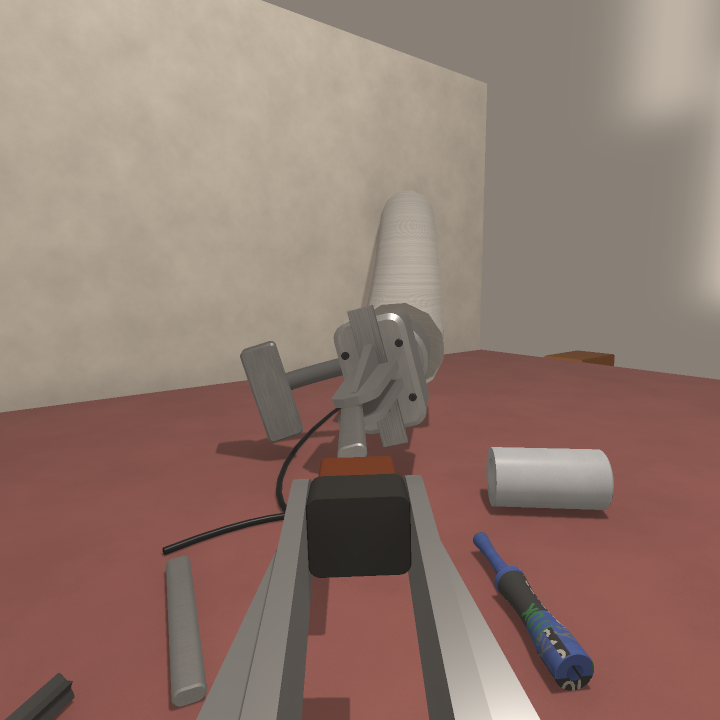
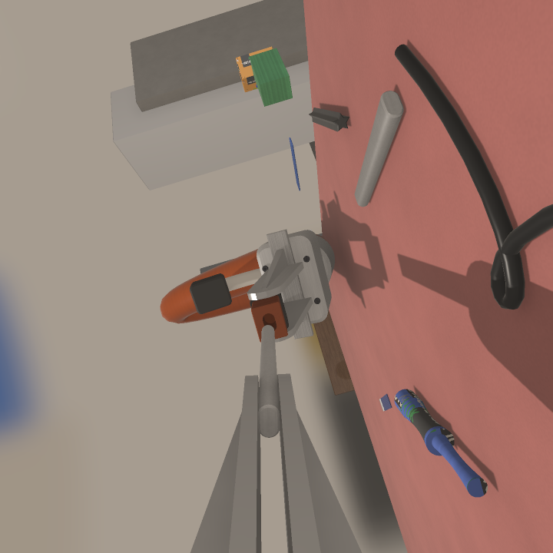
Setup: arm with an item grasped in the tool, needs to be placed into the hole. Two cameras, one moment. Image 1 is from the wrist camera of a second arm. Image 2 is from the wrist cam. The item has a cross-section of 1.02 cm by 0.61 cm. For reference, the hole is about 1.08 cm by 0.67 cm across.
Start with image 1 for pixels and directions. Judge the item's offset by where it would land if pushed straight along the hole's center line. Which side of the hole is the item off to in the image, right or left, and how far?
Left, 1.4 mm
